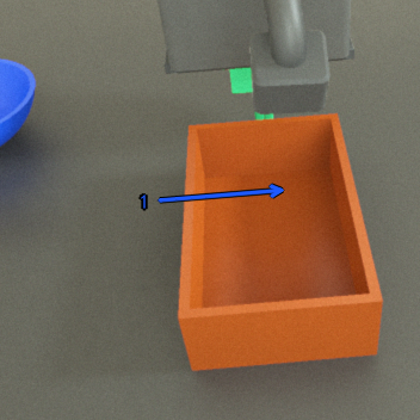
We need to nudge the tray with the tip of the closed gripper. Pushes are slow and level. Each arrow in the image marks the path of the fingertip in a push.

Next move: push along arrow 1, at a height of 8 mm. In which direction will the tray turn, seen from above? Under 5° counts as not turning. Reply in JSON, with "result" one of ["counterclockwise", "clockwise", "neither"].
{"result": "clockwise"}
